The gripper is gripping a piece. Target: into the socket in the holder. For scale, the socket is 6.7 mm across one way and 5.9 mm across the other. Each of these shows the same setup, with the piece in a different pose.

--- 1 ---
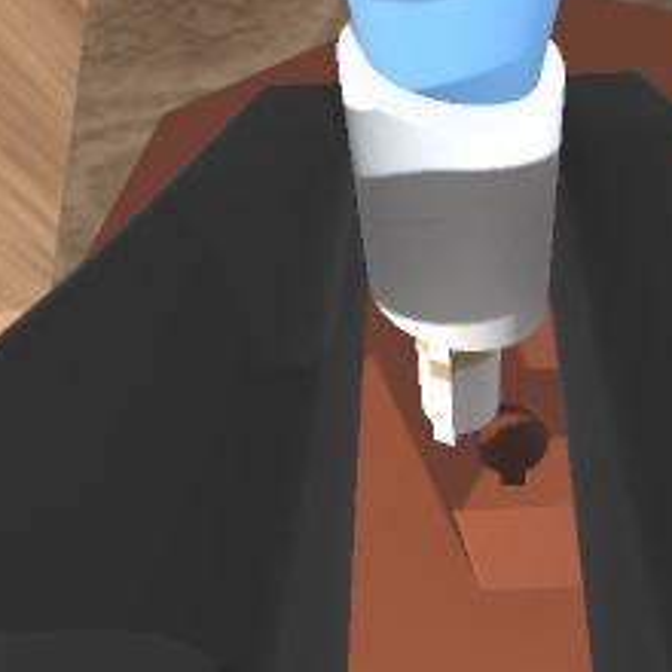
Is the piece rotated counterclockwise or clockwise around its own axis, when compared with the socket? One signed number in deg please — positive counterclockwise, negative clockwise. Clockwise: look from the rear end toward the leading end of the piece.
-20

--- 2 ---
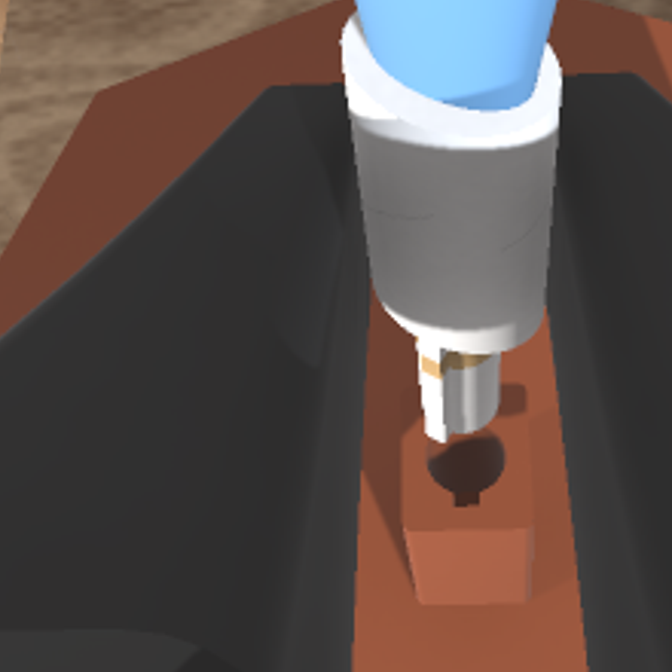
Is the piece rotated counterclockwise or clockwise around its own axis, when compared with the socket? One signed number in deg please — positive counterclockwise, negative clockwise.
-30

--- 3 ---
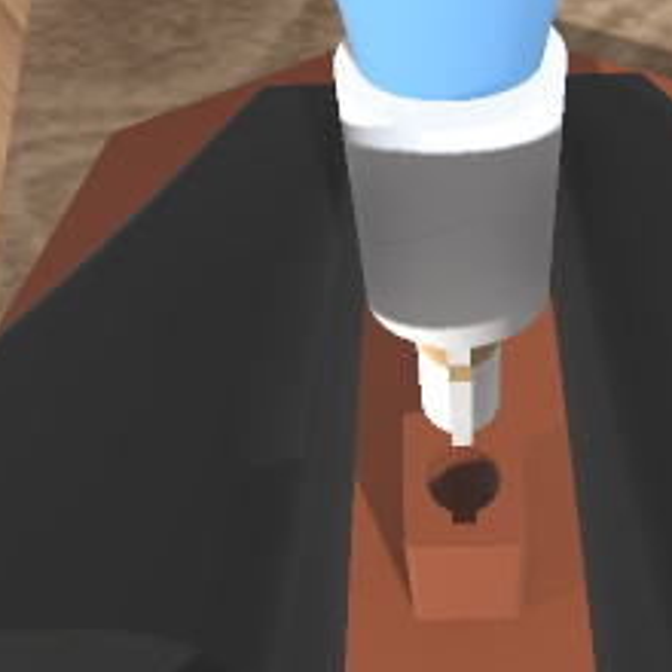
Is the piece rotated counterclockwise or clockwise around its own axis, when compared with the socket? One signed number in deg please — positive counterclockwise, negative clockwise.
0

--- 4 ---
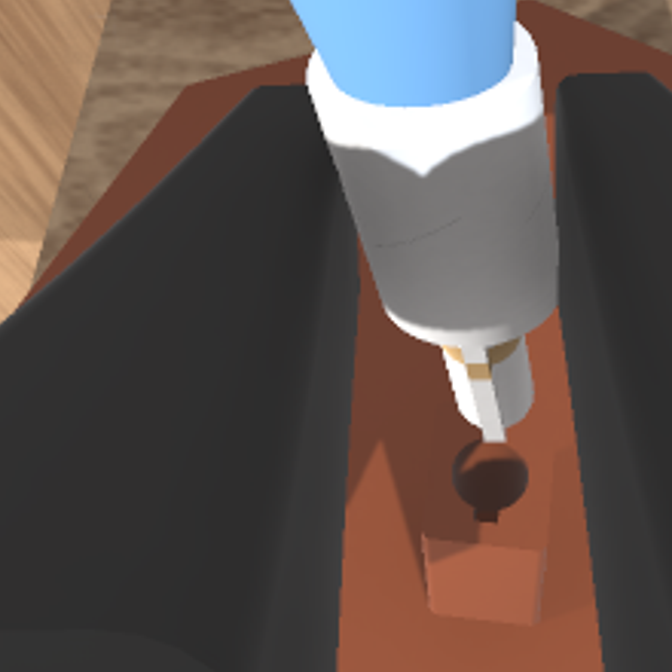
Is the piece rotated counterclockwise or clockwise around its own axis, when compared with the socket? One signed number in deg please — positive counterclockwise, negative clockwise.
5

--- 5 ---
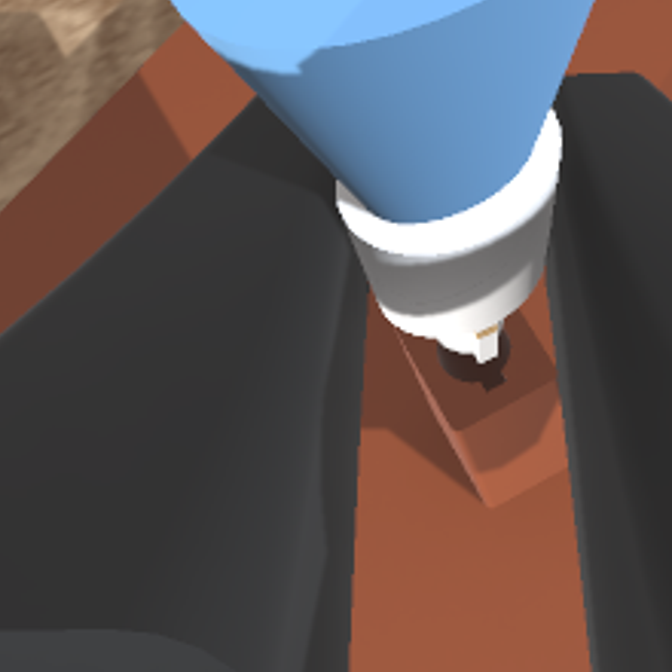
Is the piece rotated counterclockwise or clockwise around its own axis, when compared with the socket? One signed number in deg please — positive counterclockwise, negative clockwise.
-3

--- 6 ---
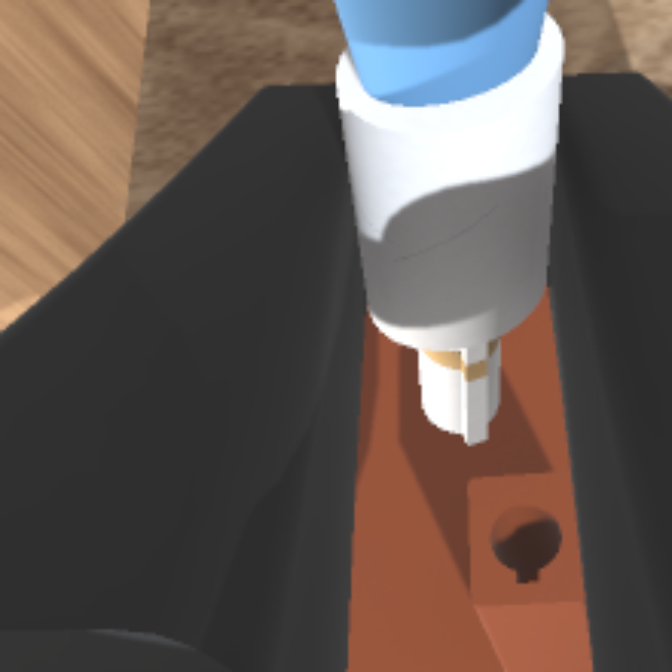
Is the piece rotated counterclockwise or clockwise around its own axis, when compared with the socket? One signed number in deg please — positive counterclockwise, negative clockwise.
17
